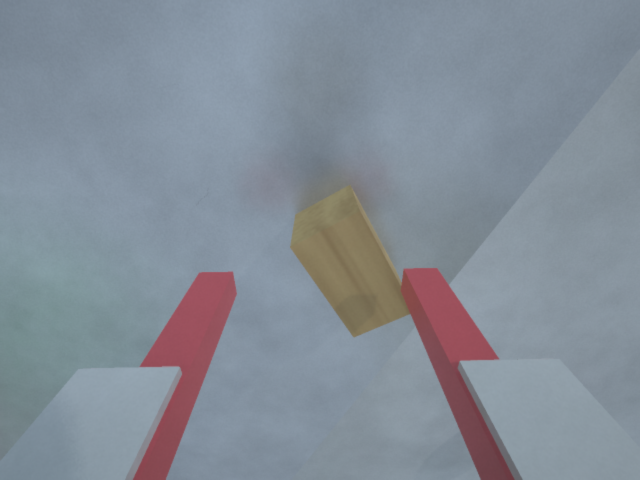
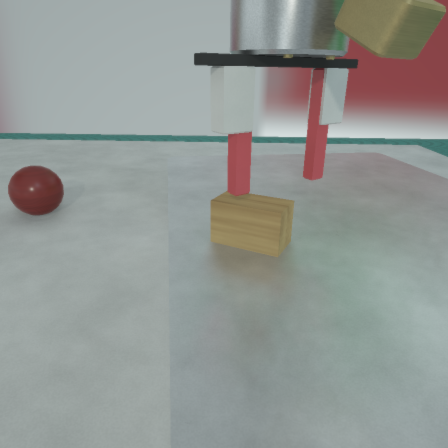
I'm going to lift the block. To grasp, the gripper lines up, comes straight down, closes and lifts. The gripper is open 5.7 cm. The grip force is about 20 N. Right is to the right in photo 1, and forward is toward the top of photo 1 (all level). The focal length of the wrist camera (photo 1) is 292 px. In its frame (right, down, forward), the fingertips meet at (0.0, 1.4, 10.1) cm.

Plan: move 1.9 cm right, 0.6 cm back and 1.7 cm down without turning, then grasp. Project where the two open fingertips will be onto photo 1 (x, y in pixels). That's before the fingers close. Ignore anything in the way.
(294, 268) and (434, 266)

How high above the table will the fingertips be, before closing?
2.6 cm

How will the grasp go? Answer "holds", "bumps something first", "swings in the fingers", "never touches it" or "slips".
holds

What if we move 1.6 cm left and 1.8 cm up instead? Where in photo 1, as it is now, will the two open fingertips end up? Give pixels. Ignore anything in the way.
(165, 317) and (362, 313)

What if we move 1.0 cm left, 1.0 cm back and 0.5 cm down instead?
(215, 294) and (367, 291)

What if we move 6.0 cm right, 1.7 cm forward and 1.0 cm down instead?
(408, 223) and (570, 221)

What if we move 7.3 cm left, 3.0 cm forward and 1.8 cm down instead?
(27, 182) and (190, 179)

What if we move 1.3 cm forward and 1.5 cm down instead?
(241, 229) and (395, 226)

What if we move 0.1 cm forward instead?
(235, 277) and (401, 274)
